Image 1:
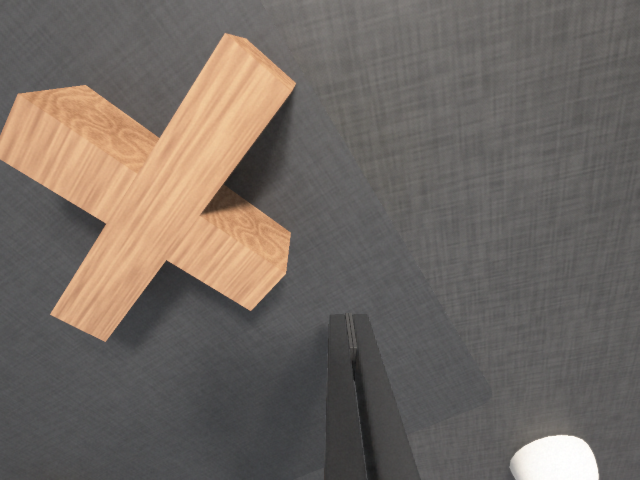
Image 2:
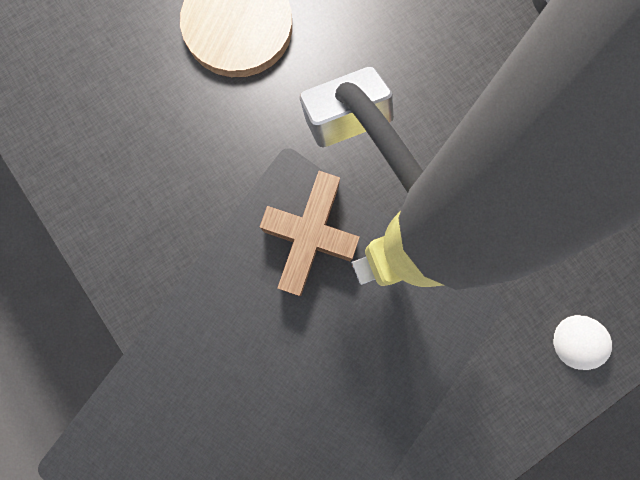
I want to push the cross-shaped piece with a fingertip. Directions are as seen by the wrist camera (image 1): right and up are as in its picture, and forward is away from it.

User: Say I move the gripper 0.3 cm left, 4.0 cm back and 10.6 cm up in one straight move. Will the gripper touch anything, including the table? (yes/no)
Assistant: no

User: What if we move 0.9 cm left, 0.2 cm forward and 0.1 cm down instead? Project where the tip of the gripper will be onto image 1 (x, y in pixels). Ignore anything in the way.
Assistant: (326, 330)

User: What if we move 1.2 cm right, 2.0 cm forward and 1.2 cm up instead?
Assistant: (369, 292)

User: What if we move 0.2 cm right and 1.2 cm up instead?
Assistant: (351, 299)

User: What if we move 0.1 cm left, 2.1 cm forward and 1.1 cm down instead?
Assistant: (342, 340)
